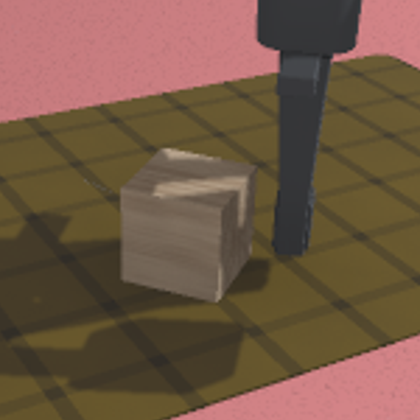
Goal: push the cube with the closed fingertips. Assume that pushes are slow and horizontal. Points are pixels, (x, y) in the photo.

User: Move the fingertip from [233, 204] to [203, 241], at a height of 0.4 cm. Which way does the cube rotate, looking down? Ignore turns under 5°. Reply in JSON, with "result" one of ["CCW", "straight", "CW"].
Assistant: {"result": "straight"}
